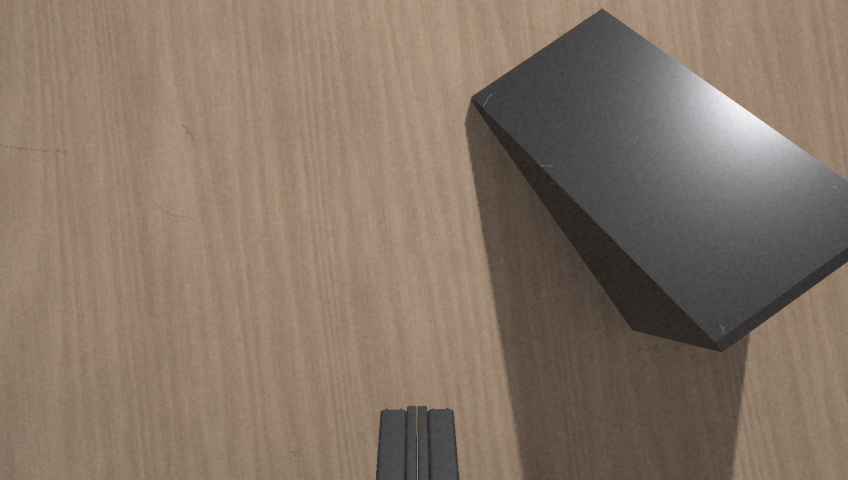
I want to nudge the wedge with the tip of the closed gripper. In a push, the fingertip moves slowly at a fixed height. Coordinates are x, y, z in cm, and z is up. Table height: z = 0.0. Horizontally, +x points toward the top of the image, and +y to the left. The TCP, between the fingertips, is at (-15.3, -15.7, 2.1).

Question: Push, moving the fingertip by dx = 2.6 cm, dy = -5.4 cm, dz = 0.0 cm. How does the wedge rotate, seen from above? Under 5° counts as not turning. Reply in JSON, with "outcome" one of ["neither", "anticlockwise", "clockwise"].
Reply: {"outcome": "anticlockwise"}

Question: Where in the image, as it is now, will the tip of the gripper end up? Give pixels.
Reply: (685, 296)
